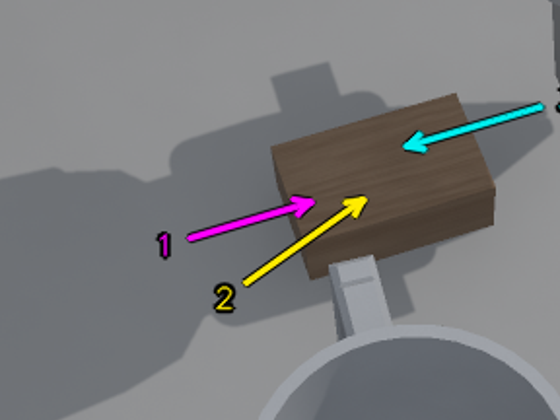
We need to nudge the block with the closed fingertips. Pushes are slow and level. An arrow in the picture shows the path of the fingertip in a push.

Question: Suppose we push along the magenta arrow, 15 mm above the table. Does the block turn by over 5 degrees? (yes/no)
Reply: no
